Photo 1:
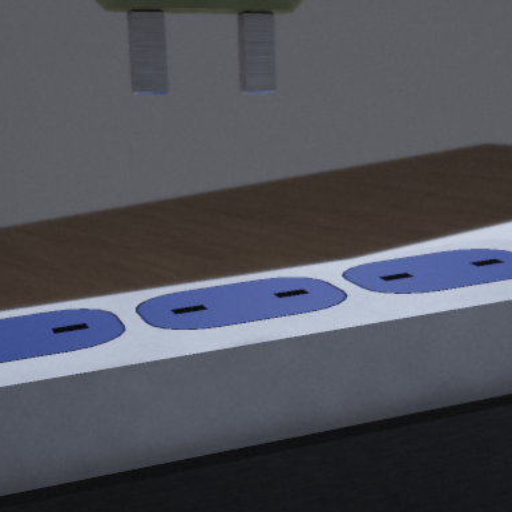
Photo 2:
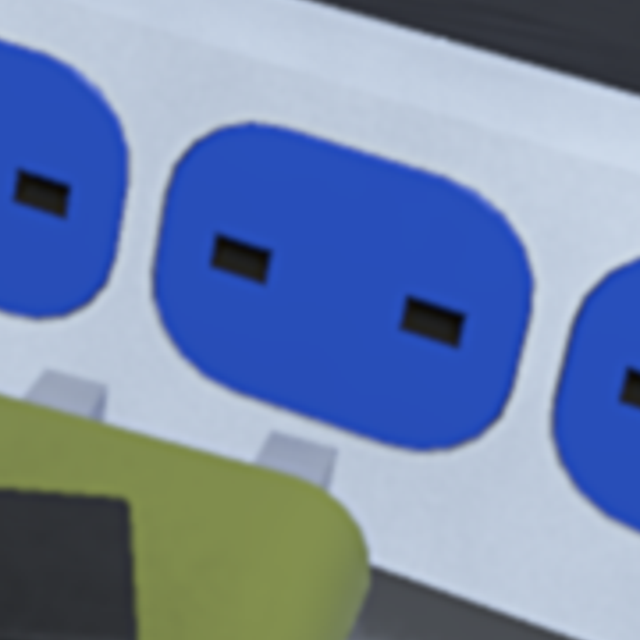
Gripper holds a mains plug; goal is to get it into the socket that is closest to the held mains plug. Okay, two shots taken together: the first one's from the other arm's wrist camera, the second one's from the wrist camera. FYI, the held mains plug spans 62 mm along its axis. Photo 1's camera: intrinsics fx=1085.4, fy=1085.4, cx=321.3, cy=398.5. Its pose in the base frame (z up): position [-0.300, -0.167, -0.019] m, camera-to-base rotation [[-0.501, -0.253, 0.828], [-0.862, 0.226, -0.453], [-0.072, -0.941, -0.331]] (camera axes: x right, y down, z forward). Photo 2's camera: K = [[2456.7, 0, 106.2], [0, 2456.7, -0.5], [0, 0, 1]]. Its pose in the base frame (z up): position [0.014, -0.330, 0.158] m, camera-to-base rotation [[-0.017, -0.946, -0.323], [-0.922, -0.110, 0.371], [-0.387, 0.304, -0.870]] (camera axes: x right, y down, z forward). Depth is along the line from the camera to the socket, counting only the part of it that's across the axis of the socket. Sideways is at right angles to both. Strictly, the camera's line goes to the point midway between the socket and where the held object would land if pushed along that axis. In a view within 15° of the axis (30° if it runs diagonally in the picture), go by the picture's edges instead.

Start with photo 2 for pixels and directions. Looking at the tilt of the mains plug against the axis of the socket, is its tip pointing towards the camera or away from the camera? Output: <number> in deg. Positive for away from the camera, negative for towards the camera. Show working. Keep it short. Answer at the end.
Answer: If it were straight, the mains plug would be seen about 35° from end-on
It's seen about 31° from end-on
Its tail end leans 35 - 31 = 4° towards the camera, so its tip points away from the camera
So: 4
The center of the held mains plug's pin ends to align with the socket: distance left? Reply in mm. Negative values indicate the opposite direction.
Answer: -3.4
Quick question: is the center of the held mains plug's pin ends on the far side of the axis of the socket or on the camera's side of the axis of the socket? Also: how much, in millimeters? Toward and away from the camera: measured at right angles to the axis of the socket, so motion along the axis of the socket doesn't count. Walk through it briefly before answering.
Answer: Photo 2: tip at (188, 424), socket at (335, 289)
Photo 1: tip at (205, 94), socket at (240, 301)
Let g be the gap along the axis, d the offset away from photo 2's camera, and s the offset to the right in photo 2
s ≈ -3.4 mm
In photo 2 it looks 18.2 mm out along the axis: 0.51 g + 0.86 d + 0.01 s = 18.2
In photo 1 it looks 41.1 mm out along the axis: 0.97 g - 0.24 d - 0.03 s = 41.1
Solving: g = 41.4 mm, d = -3.4 mm
So: 3.4 mm to the camera's side
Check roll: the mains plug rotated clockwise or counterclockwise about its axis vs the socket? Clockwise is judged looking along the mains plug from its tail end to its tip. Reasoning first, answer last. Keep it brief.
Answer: Across its tip, its midline runs from (44, 384) to (335, 465)
Matched to the socket, that would run from (45, 380) to (334, 469)
So it's rolled about 2° counterclockwise
So: Counterclockwise
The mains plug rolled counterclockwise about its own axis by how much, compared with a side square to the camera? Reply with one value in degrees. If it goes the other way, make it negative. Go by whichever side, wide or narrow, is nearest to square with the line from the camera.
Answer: 21
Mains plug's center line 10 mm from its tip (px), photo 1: (202, 40)
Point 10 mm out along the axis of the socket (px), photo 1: (236, 253)
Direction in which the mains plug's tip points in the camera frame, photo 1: [0.02, 0.97, 0.26]
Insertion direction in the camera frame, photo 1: [0.07, 0.94, 0.33]
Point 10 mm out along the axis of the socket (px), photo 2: (306, 329)
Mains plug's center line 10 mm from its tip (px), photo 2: (156, 472)
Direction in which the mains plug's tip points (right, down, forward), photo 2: [0.31, -0.27, 0.91]
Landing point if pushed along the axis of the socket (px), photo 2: (326, 248)
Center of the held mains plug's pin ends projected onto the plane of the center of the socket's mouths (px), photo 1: (226, 298)
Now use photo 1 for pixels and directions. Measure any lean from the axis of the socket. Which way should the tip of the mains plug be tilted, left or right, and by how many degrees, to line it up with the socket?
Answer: Right, 4 degrees
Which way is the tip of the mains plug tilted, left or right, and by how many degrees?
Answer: Left, 4 degrees
